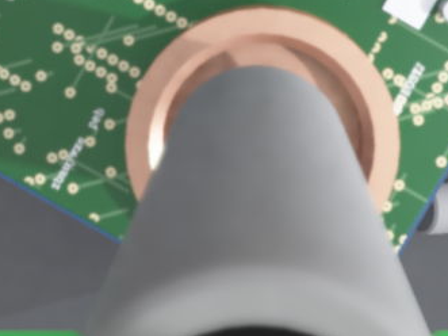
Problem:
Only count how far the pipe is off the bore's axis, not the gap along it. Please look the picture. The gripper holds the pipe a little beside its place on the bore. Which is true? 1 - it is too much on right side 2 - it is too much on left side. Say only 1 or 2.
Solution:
2
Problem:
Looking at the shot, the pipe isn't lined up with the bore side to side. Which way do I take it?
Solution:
Right
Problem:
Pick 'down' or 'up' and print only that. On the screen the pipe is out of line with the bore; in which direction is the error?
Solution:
up
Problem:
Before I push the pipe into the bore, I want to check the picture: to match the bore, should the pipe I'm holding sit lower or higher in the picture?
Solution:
lower
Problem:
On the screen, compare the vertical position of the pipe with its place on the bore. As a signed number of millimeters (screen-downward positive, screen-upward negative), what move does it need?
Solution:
+0.7 mm
